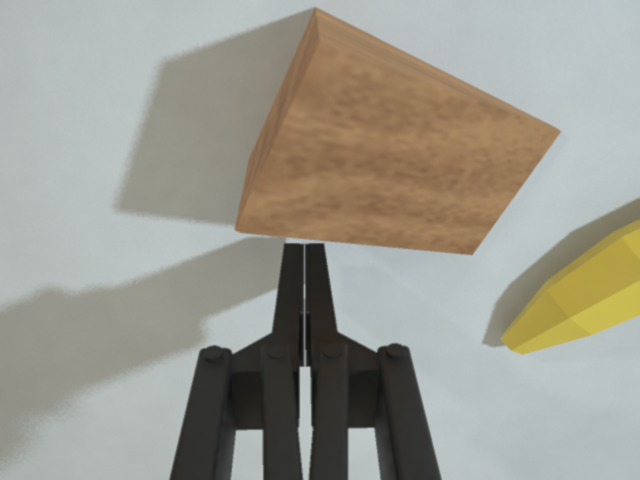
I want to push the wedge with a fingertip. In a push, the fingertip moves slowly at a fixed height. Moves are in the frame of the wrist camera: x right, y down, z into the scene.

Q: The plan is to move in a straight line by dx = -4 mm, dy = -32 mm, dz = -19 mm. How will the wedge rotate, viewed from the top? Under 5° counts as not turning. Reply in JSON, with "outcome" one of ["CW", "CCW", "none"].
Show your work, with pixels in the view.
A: The push goes from (304, 268) to (289, 165).
In the view, it goes mostly up.
The center of mass is at (373, 146).
The push's line passes left of the center of mass.
Pushing up, left of the center of mass, turns it clockwise.
Answer: {"outcome": "CW"}
